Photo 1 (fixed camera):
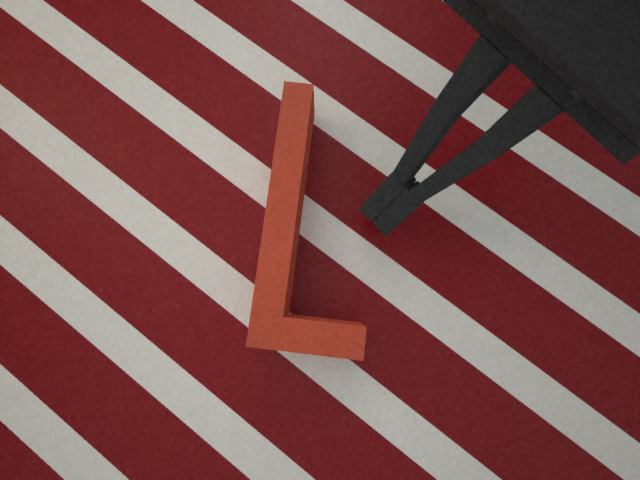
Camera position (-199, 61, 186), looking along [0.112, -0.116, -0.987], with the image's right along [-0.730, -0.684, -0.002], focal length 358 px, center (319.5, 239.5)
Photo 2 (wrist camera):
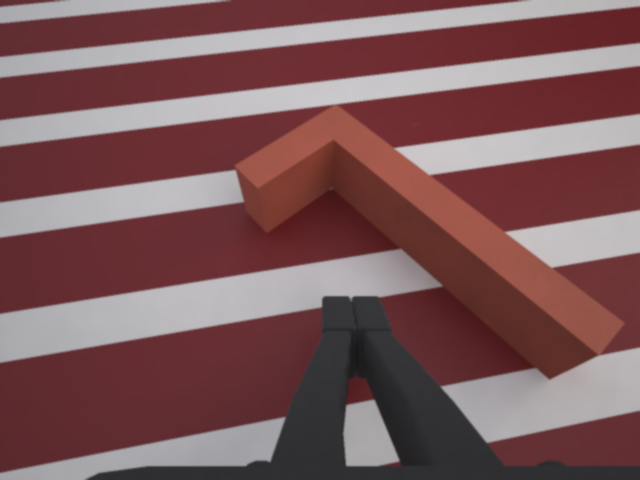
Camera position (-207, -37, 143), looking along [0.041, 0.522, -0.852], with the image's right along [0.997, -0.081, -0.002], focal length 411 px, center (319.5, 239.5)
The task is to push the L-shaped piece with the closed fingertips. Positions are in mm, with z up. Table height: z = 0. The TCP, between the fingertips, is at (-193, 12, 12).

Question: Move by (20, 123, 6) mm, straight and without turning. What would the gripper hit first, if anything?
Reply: The L-shaped piece
